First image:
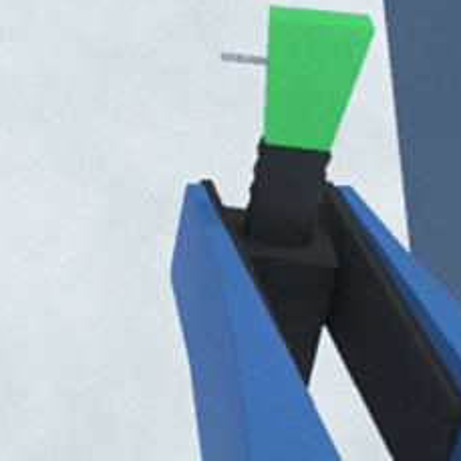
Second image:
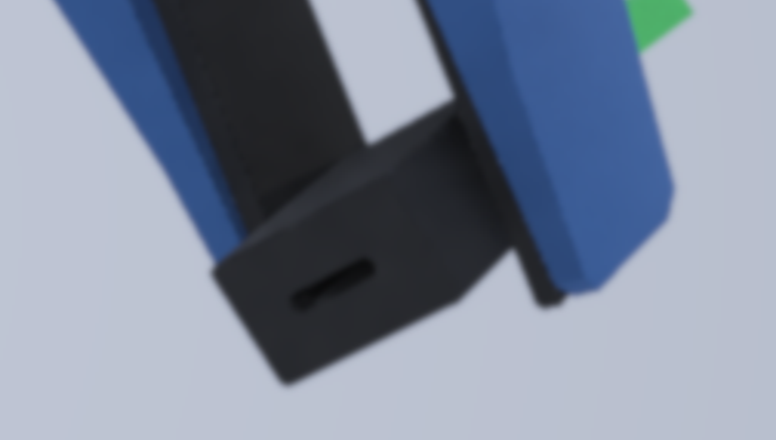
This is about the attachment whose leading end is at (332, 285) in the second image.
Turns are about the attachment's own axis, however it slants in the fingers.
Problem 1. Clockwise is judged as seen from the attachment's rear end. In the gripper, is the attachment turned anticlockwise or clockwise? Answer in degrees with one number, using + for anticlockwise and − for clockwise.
-12
